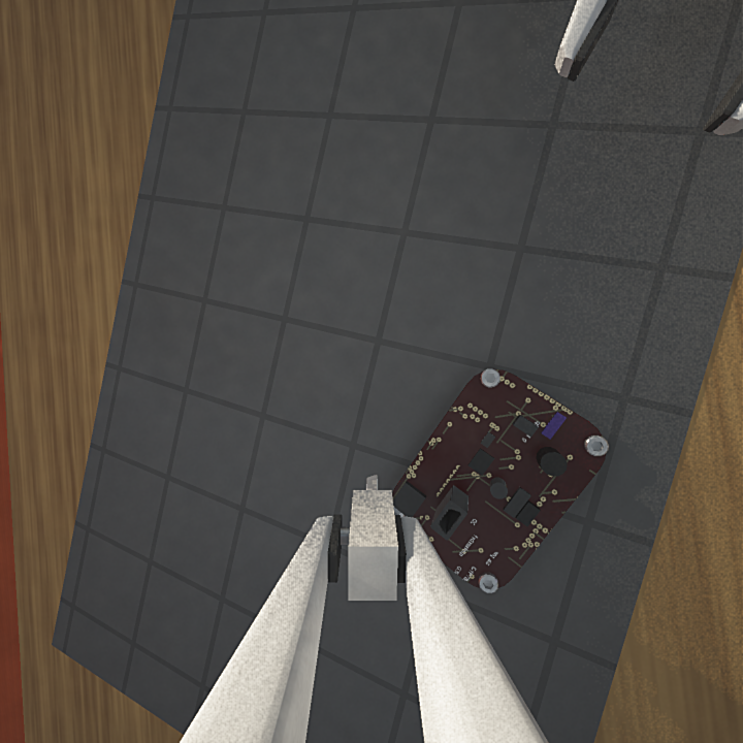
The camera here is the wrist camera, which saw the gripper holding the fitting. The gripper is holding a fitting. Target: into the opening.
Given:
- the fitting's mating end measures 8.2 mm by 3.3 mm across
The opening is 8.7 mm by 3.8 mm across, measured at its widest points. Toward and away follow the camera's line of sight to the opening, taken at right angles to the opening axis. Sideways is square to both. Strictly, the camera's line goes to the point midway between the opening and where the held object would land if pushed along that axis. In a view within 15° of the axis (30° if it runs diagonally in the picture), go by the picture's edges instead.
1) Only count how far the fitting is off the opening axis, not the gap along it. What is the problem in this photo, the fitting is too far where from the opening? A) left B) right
A
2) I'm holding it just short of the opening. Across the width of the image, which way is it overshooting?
To the left.
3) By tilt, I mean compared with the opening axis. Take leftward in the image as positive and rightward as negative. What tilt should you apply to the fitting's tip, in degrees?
-20.4°
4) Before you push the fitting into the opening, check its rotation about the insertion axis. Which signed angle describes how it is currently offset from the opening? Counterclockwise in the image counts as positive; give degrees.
+31.5°
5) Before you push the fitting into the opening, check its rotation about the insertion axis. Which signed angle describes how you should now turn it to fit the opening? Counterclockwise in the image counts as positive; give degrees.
-31.5°
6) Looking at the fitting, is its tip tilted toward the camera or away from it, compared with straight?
toward
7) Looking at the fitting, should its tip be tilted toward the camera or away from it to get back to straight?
away
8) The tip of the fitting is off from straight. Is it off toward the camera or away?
toward
